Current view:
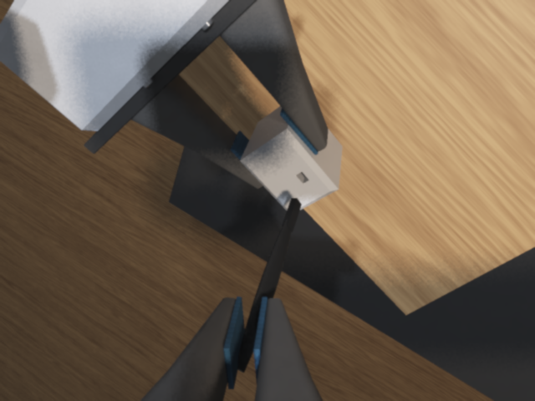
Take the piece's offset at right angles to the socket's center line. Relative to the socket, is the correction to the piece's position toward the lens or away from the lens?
Toward the lens
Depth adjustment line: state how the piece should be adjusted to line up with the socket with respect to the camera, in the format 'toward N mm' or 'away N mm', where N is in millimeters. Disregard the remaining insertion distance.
toward 2.0 mm
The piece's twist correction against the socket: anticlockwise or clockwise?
The twist correction is anticlockwise.
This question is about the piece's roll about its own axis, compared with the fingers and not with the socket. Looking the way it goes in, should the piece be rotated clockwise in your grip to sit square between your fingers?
Yes
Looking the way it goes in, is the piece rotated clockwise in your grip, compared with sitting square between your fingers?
No
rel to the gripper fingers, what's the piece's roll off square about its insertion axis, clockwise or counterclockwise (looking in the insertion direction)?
counterclockwise
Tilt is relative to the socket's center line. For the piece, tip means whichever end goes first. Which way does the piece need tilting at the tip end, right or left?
Left
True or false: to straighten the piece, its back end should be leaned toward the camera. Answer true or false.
true
